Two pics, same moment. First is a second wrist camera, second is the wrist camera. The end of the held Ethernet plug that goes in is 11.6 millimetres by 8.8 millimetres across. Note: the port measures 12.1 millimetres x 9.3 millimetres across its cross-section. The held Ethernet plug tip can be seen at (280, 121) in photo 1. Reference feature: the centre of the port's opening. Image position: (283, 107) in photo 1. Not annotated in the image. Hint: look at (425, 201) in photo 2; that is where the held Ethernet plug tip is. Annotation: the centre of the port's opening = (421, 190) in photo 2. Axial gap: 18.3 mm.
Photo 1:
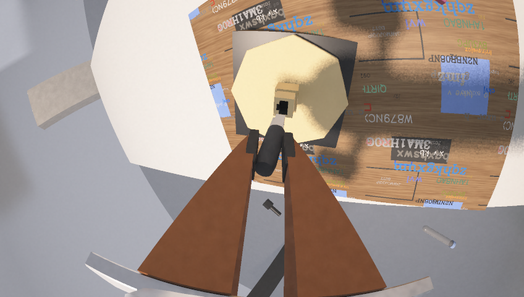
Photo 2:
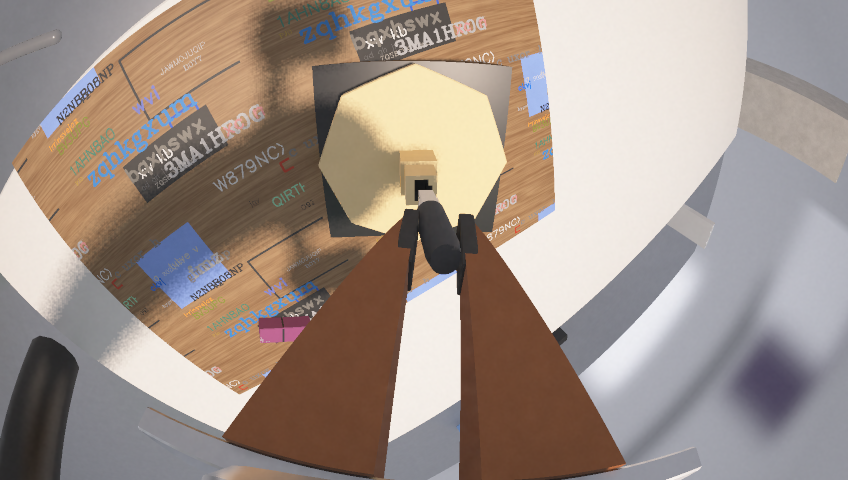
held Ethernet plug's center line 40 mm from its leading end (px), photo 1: (267, 157)
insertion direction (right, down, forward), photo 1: [0.22, -0.57, 0.79]
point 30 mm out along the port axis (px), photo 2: (427, 219)
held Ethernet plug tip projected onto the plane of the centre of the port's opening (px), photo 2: (421, 185)
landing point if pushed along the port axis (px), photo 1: (283, 110)

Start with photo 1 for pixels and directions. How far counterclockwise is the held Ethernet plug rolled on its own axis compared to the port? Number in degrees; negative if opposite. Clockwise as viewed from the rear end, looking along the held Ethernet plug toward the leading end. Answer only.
-2.3

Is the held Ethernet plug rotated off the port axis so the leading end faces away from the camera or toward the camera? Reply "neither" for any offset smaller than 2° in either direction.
toward

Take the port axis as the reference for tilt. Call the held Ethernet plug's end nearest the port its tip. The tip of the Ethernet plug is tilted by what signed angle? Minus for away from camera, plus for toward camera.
+5.1°

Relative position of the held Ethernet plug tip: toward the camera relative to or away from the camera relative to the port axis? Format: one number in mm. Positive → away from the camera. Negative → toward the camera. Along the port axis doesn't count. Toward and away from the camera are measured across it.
3

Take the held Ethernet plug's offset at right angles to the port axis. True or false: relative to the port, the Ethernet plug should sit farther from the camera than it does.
False
